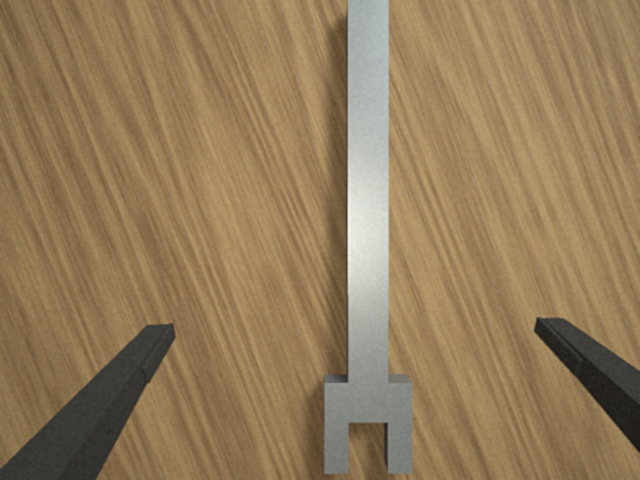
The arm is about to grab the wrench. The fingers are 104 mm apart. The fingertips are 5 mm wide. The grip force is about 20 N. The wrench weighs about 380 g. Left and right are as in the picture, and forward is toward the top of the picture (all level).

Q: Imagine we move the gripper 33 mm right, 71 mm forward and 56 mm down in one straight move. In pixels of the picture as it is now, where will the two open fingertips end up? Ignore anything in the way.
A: (299, 132) and (539, 129)

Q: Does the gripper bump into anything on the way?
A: No.
